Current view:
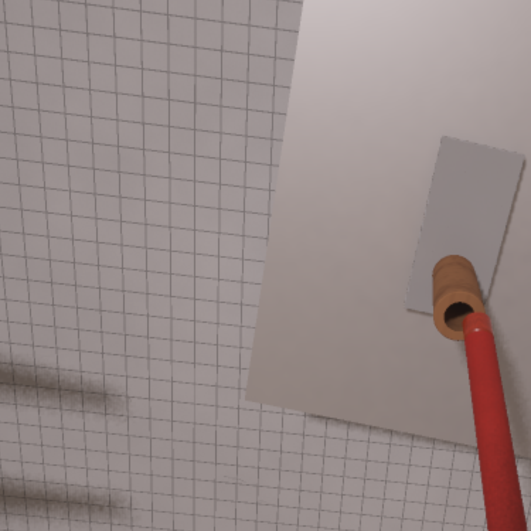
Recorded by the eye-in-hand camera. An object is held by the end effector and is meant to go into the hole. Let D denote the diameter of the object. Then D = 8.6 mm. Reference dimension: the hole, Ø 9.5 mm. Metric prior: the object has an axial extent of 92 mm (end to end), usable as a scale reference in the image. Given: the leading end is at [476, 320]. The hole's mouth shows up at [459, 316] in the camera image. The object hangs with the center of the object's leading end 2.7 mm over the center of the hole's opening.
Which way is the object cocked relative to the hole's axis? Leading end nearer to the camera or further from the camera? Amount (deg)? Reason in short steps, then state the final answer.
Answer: If it were straight, the object would be seen about 20° from end-on
It's seen about 42° from end-on
Its rear end leans 42 - 20 = 22° further from the camera, so its leading end points nearer to the camera
Answer: nearer, 22°
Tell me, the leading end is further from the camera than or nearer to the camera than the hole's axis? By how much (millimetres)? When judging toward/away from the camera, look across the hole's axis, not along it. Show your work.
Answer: Leading end at [476, 320], hole at [459, 316]
Gap along the axis ≈ 2.7 mm
Pushed straight in, it lands at [475, 317]
Its miss has a component of 3.9 px further from the camera
Scale that way ≈ 3.12 px/mm
Offset = 3.9 / 3.12 = 1.2 mm
Answer: further, 1.2 mm
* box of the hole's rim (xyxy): [443, 301, 475, 331]
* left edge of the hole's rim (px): [444, 319]
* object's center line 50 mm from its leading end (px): [496, 457]
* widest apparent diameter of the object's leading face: 22 px
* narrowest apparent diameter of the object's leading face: 16 px
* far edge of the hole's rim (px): [462, 331]
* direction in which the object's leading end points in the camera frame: [-0.04, -0.65, 0.76]
